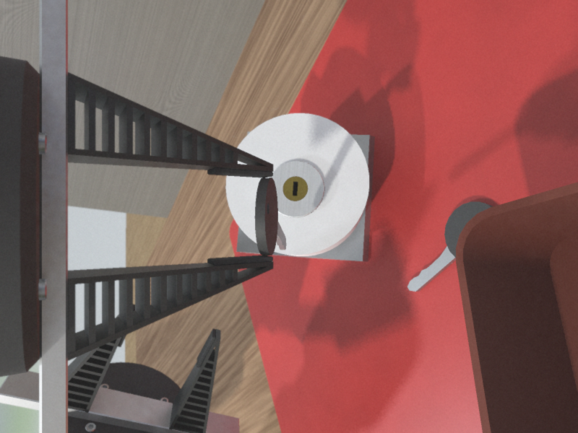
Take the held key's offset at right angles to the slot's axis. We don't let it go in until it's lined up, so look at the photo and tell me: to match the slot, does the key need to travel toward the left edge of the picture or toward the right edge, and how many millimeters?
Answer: Toward the right edge, 2.9 mm
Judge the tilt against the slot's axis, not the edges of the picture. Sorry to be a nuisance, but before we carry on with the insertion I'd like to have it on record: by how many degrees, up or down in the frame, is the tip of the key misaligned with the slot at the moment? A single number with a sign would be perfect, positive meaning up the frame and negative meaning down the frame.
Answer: -11.2°
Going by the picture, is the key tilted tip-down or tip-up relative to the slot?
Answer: tip-down
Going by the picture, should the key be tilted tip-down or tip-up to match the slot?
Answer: tip-up
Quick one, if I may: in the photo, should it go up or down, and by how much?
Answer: Up, 31.2 mm
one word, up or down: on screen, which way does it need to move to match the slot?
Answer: up
